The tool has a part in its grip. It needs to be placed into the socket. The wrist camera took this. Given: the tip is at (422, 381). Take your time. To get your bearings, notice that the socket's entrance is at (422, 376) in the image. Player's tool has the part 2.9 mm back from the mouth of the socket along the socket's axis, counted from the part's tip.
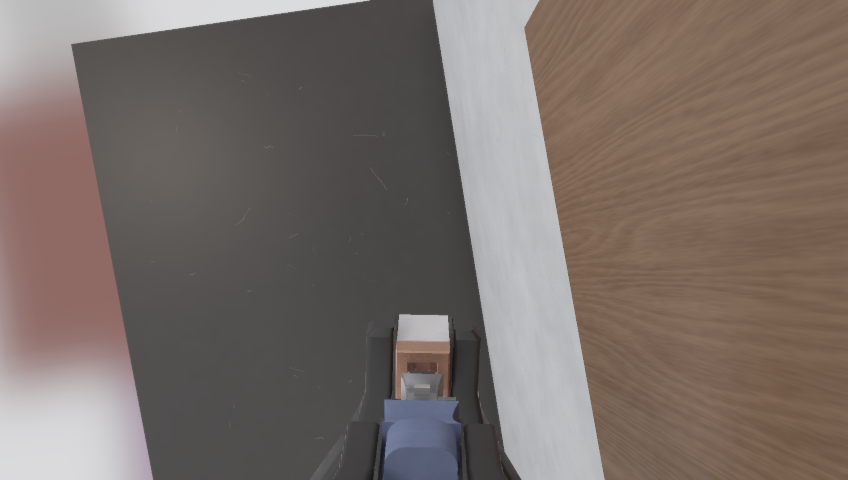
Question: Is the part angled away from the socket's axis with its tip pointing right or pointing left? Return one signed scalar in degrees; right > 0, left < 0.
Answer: 0
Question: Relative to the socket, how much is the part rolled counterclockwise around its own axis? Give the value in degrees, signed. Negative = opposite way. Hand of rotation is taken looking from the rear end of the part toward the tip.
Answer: 0
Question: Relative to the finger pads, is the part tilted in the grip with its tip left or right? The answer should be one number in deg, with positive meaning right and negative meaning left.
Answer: 0
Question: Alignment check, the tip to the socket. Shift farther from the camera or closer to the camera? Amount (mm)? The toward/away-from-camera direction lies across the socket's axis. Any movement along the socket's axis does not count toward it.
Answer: 0 mm
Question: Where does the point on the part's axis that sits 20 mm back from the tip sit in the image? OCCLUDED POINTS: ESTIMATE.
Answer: (421, 424)
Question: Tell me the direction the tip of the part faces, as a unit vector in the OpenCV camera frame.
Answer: [0.01, -0.28, 0.96]
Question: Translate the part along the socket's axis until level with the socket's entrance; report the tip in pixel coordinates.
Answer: (422, 376)
